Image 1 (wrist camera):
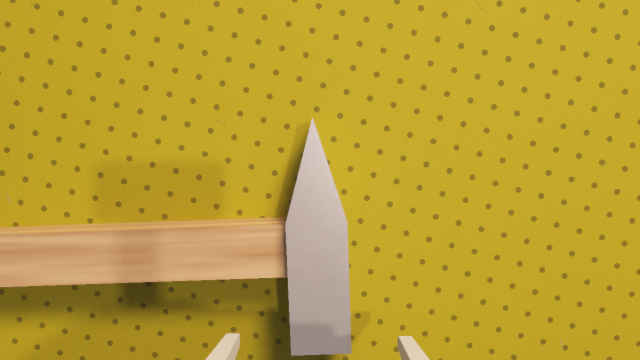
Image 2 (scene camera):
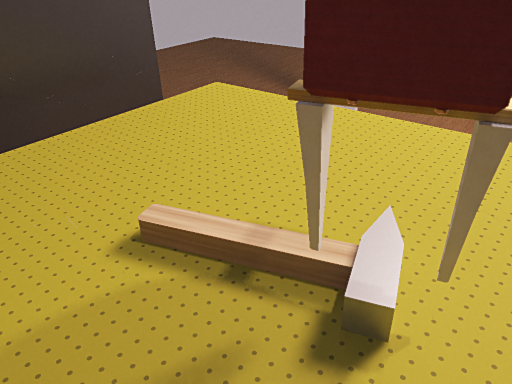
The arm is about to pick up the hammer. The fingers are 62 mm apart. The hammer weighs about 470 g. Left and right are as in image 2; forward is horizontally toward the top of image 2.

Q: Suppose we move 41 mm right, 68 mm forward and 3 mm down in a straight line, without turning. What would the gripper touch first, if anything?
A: Nothing
